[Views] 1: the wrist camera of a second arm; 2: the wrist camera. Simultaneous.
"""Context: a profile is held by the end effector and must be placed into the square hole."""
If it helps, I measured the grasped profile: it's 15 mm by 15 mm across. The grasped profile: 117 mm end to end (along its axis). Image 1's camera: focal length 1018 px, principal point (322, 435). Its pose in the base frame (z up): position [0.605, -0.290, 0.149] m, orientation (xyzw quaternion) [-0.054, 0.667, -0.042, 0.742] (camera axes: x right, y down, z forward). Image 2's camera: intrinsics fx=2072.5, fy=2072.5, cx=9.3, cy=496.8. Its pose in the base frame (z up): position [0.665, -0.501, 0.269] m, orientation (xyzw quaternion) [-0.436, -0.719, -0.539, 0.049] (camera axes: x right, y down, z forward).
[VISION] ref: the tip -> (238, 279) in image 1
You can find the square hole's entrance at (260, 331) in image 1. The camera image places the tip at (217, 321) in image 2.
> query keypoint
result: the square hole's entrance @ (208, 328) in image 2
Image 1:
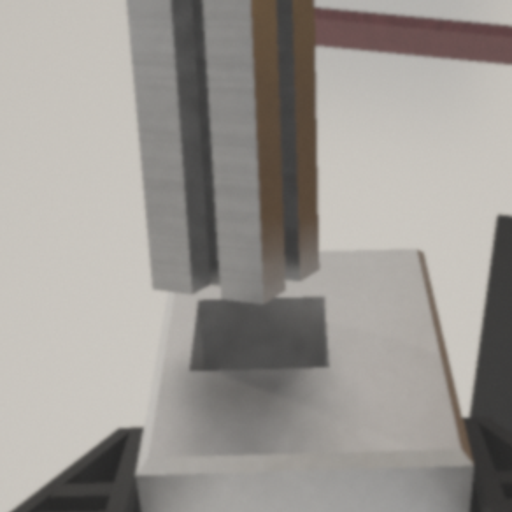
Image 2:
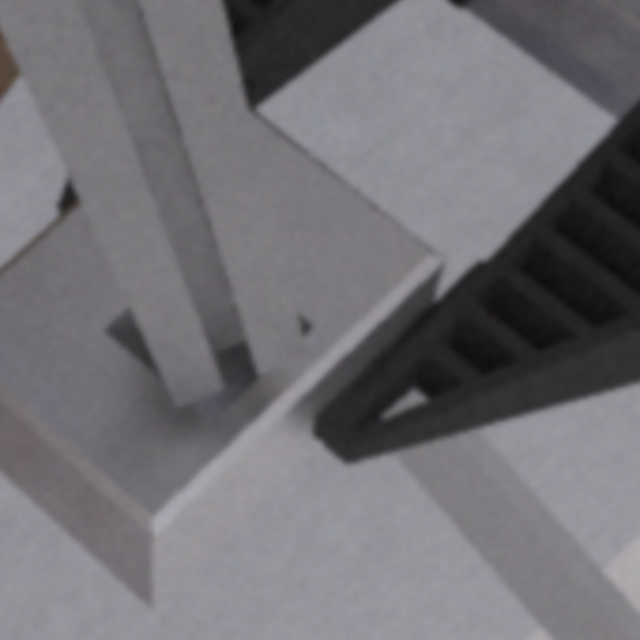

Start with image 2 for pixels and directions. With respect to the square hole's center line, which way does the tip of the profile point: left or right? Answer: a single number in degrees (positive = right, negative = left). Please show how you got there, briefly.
Tip at (217, 321)
50 mm back along its center line: (149, 129)
If it were straight, that would be at (239, 44)
The difference has a component of 82.4 px left
At about 11.62 px/mm, that's 82.4 / 11.62 = 7.1 mm
Its back end leans asin(7.1 / 50) = 8° that way, so its tip points right
So: 8

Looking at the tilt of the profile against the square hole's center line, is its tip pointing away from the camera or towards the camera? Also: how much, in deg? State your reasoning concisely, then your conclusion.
Tip at (217, 321)
50 mm back along its center line: (149, 129)
If it were straight, that would be at (239, 44)
The difference has a component of 82.0 px towards the camera
At about 9.69 px/mm, that's 82.0 / 9.69 = 8.5 mm
Its back end leans asin(8.5 / 50) = 10° that way, so its tip points away from the camera
So: Away, 10°

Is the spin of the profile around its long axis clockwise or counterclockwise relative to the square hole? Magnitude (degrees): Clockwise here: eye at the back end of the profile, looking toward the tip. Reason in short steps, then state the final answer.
Across its tip, its midline runs from (153, 347) to (282, 295)
Matched to the square hole, that would run from (170, 371) to (264, 271)
So it's rolled about 27° clockwise
So: Clockwise, 27°

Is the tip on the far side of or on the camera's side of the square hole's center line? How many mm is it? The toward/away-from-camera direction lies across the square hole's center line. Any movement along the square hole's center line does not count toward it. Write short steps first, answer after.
Image 2: tip at (217, 321), square hole at (208, 328)
Image 1: tip at (238, 279), square hole at (260, 331)
Let g be the gap along the axis, d the offset away from image 2's camera, and s the offset to the right in image 2
s ≈ 0.9 mm
In image 2 it looks 0.8 mm out along the axis: 0.48 g + 0.88 d = 0.8
In image 1 it looks 6.5 mm out along the axis: 0.85 g - 0.42 d - 0.32 s = 6.5
Solving: g = 6.6 mm, d = -2.7 mm
So: Camera's side, 2.7 mm
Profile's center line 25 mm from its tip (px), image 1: (226, 62)
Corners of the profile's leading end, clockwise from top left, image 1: (152, 289), (216, 258), (319, 269), (263, 304)
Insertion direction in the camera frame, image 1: [0.01, 0.79, 0.61]
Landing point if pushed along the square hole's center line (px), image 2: (215, 350)
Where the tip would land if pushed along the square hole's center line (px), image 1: (241, 326)

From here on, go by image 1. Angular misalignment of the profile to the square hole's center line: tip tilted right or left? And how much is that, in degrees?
Left, 1°
